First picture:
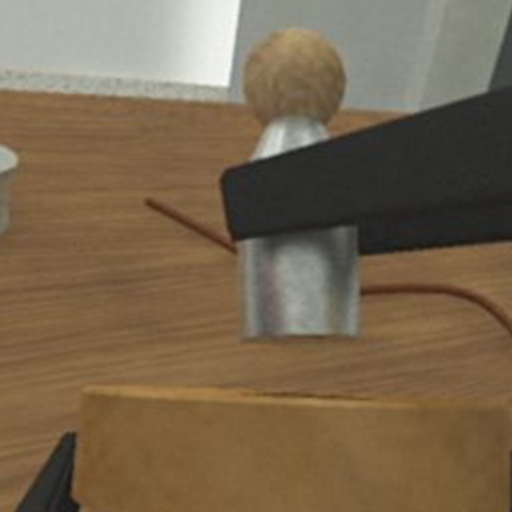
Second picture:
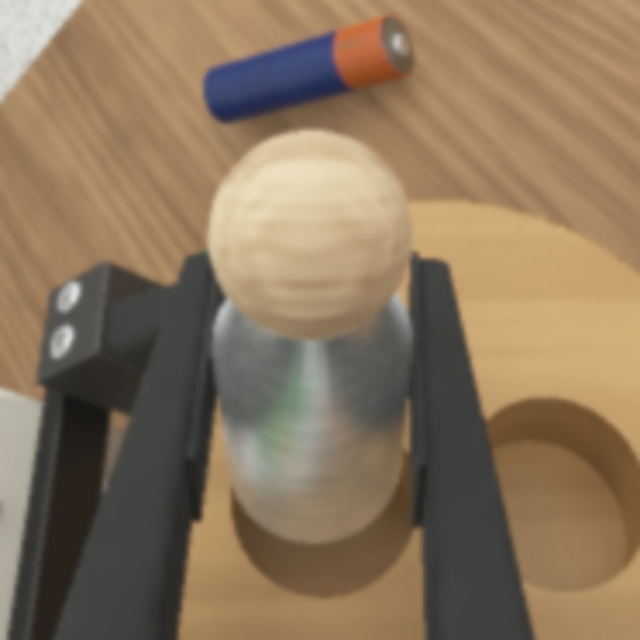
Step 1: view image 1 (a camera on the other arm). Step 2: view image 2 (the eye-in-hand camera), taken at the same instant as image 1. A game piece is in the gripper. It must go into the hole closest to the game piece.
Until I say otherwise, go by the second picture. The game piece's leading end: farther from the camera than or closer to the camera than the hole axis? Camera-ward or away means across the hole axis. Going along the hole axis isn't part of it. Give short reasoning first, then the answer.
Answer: The second picture: leading end at (315, 453), hole at (324, 494)
The first picture: leading end at (299, 341), hole at (307, 396)
Let g be the gap along the axis, d the offset away from the second picture's camera, and s the offset to the right in the second picture
s ≈ -1.0 mm
In the second picture it looks 4.0 mm out along the axis: 0.31 g + 0.95 d + 0.01 s = 4.0
In the first picture it looks 8.3 mm out along the axis: 1.0 g + 0.02 s = 8.3
Solving: g = 8.3 mm, d = 1.5 mm
Answer: Farther
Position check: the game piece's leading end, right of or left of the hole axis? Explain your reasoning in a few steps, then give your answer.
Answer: Leading end at (315, 453), hole at (324, 494)
Gap along the axis ≈ 8.3 mm
Pushed straight in, it lands at (315, 480)
Its miss has a component of 8.9 px left
Scale that way ≈ 8.93 px/mm
Offset = 8.9 / 8.93 = 1.0 mm
Answer: Left
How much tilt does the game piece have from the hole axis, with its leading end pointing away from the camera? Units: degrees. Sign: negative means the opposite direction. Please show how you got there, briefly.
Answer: If it were straight, the game piece would be seen about 20° from end-on
It's seen about 24° from end-on
Its back end leans 24 - 20 = 4° farther from the camera, so its leading end points closer to the camera
Answer: -4
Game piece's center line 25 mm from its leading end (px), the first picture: (296, 183)
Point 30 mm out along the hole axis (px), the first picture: (315, 206)
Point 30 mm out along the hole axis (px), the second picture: (324, 383)
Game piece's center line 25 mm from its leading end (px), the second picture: (312, 336)
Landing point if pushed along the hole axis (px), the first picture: (297, 396)
